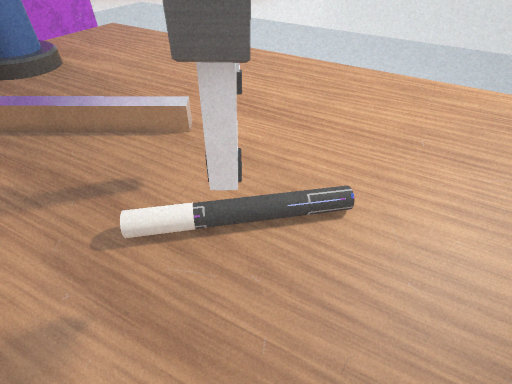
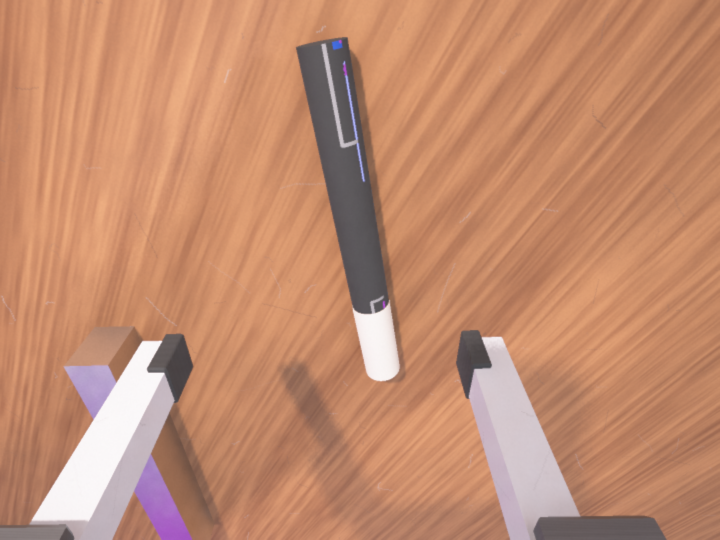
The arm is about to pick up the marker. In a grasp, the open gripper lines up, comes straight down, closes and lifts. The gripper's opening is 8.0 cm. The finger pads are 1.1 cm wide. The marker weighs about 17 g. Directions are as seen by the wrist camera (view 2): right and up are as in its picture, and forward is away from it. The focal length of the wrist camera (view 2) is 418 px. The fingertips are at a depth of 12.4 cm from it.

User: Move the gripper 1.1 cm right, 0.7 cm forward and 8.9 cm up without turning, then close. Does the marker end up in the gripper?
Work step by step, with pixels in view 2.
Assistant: Open fingertips: (233, 61) and (487, 60)
Their height above the table: 0.5 cm
Way in: clear.
The fingers overlap it by 1.1 cm from their tips.
Width at the pads: 1.6 cm
Once gripped, the pads press on it head-on.
Weight: about 17 g
Center of mass: (359, 243), 6.6 cm horizontally from the middle of where it's gripped
The pads can hold that.
Answer: Yes.
